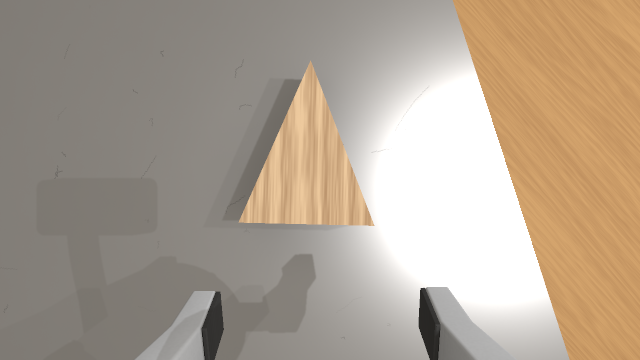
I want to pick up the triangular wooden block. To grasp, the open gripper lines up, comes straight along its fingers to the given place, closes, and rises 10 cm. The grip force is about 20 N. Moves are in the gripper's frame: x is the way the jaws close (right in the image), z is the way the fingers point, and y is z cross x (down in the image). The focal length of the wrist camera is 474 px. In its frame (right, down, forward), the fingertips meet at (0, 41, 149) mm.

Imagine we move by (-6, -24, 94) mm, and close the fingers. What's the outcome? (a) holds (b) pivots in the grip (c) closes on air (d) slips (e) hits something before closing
a
